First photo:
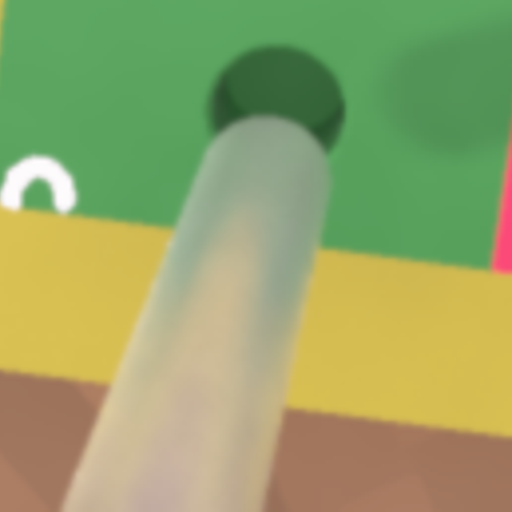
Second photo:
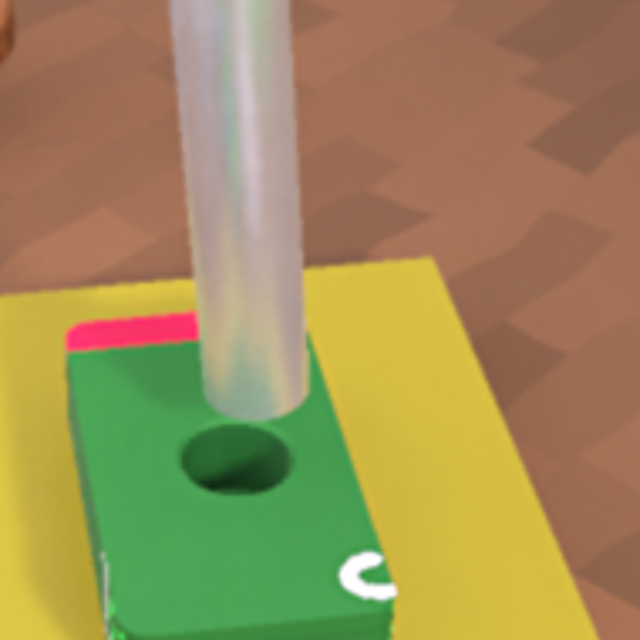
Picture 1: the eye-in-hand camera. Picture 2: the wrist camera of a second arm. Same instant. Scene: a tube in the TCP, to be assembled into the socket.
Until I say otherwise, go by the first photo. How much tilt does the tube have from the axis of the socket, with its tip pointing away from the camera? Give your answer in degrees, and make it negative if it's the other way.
4
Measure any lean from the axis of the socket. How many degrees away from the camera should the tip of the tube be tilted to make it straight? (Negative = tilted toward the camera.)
-4°
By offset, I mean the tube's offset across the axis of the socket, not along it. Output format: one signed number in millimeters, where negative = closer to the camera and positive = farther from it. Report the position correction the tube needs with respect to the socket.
-2.2
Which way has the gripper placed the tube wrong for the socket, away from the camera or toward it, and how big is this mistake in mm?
Away from the camera, 2.2 mm.
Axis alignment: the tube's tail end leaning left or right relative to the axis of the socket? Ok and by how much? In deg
left, 1°
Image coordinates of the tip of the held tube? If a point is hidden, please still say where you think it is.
(265, 181)
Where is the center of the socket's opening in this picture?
(278, 113)
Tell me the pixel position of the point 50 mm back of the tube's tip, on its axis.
(182, 452)
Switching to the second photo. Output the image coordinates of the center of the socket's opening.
(236, 455)
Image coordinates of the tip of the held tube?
(256, 386)
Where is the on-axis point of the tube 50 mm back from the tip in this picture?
(230, 19)
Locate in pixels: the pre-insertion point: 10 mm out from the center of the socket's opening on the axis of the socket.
(238, 390)
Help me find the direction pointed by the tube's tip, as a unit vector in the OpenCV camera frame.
[0.09, 0.80, 0.59]
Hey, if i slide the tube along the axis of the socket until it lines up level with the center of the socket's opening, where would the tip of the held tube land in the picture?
(254, 453)
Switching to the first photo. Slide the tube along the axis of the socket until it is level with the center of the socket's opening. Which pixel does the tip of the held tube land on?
(276, 134)
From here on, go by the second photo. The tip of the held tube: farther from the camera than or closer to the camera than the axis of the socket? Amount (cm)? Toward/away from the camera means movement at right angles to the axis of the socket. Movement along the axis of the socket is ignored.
farther, 0.06 cm
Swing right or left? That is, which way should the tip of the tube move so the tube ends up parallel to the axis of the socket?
left
